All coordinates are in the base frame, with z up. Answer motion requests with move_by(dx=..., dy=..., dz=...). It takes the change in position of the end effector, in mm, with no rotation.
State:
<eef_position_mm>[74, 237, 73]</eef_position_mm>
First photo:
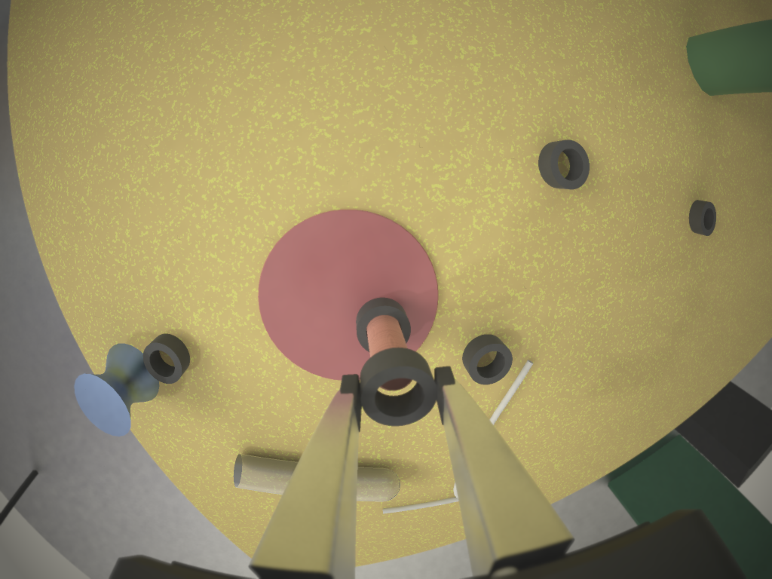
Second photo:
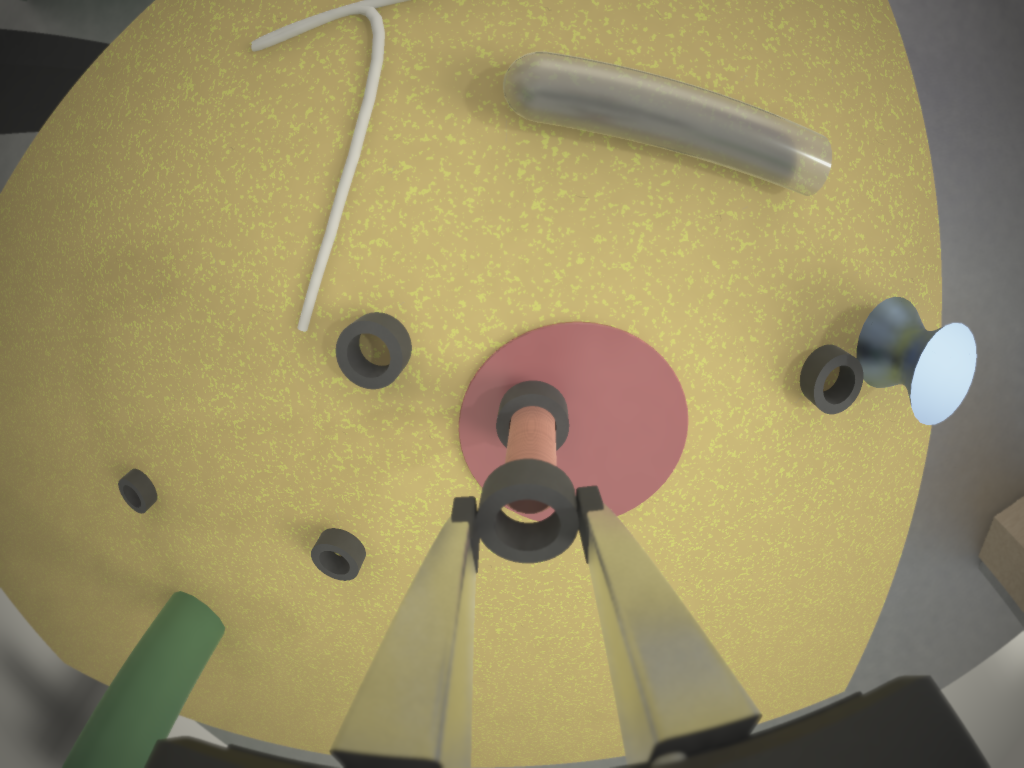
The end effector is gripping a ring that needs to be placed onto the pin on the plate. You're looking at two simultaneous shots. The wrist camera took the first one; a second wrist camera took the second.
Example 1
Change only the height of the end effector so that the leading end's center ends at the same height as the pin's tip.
move_by(dx=0, dy=0, dz=-2)
